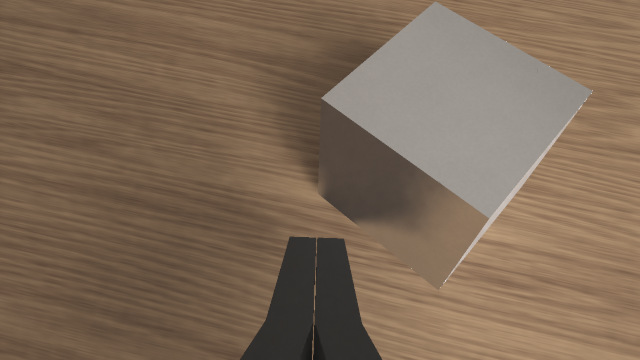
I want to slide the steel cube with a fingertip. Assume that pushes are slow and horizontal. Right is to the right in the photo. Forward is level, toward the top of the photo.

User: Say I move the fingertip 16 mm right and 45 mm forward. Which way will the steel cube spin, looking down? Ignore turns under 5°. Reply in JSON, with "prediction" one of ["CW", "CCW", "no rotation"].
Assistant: {"prediction": "CW"}

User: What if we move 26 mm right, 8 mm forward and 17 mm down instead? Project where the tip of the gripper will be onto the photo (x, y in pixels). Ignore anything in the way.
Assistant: (413, 263)

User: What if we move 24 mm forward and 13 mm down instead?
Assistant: (315, 200)

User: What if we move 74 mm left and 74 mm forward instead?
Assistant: (72, 32)

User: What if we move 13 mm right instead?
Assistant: (373, 267)

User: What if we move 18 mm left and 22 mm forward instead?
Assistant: (245, 183)

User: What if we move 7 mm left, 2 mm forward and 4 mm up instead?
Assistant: (282, 252)
